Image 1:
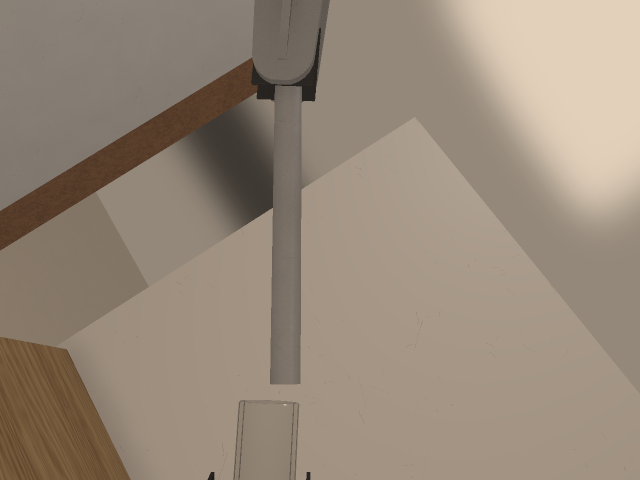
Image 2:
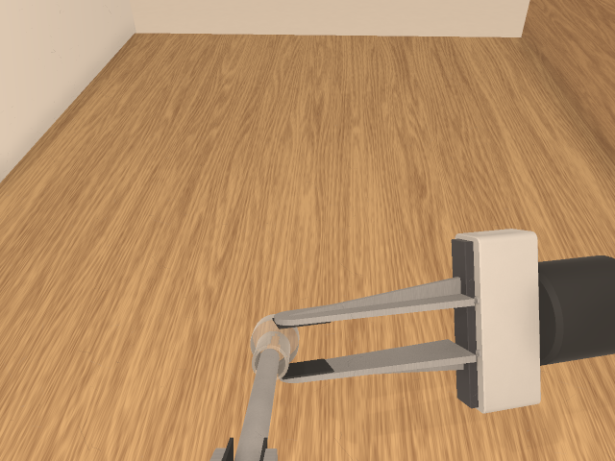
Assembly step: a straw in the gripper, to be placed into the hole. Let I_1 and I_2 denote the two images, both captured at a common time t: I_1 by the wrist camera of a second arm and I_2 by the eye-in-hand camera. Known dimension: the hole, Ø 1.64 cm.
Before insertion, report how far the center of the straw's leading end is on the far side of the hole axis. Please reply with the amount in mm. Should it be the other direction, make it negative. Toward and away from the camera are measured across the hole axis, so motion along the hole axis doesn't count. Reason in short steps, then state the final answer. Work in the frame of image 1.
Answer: Image 1: tip at (285, 384), hole at (269, 401)
Image 2: tip at (269, 357), hole at (270, 363)
Let g be the gap along the axis, d the offset away from image 1's camera, and s the offset to the right in image 1
s ≈ 4.9 mm
In image 1 it looks 5.8 mm out along the axis: 1.0 g + 0.06 d = 5.8
In image 2 it looks -0.8 mm across the axis (right is positive): -0.94 d - 0.34 s = -0.8
Solving: g = 5.9 mm, d = -0.9 mm
=> -0.9
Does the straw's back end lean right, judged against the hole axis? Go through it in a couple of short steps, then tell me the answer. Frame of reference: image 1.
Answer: Tip at (285, 384)
50 mm back along its center line: (286, 235)
If it were straight, that would be at (293, 236)
The difference has a component of 6.5 px left
At about 2.87 px/mm, that's 6.5 / 2.87 = 2.3 mm
Its back end leans asin(2.3 / 50) = 3° that way, so its tip points right
=> no
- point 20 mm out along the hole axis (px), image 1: (272, 339)
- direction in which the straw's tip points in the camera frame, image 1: [0.00, 0.97, -0.23]
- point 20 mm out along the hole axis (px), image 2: (267, 376)
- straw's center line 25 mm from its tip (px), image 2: (266, 375)
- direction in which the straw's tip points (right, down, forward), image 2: [0.00, -0.10, 0.99]
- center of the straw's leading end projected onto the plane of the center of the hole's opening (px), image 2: (270, 354)
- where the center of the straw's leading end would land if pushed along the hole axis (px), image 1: (284, 402)
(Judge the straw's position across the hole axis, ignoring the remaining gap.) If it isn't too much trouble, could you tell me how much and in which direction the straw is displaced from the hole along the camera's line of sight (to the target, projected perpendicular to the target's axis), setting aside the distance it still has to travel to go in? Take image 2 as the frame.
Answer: 4.9 mm toward the camera
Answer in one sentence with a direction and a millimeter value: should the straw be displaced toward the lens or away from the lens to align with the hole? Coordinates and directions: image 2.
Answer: It should be displaced 4.9 mm away from the lens.
